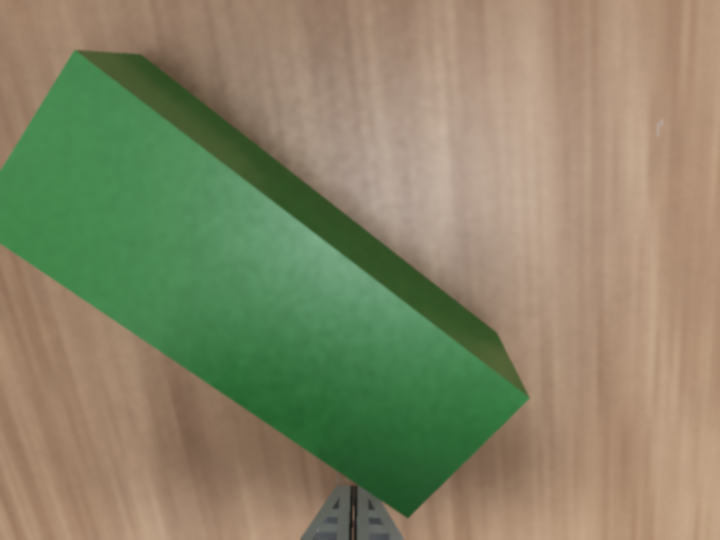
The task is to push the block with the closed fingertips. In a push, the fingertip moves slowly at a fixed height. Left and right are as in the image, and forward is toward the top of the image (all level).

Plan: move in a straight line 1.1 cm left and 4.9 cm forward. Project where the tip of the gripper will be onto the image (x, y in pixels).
(303, 316)

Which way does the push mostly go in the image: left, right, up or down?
up

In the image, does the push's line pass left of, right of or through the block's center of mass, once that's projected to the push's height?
Right of it

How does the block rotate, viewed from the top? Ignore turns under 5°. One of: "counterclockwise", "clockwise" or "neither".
counterclockwise
